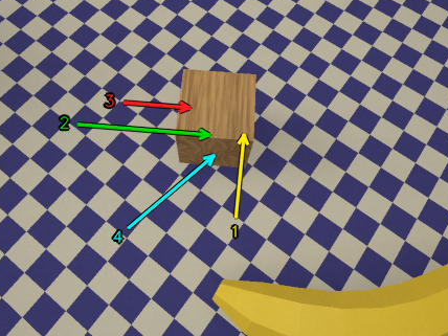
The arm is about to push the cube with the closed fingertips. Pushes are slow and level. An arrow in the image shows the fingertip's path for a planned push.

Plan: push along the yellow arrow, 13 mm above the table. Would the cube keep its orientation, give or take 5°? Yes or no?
No
